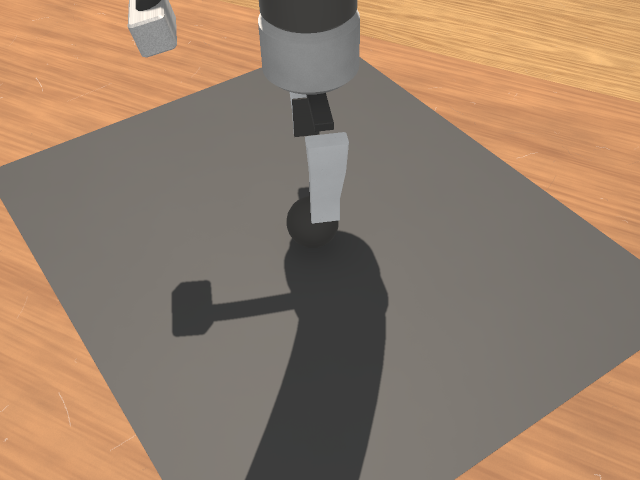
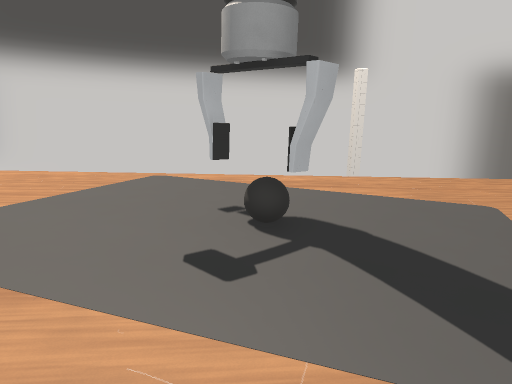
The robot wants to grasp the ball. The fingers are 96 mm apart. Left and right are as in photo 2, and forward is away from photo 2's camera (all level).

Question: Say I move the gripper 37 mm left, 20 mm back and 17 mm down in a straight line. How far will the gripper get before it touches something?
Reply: All the way
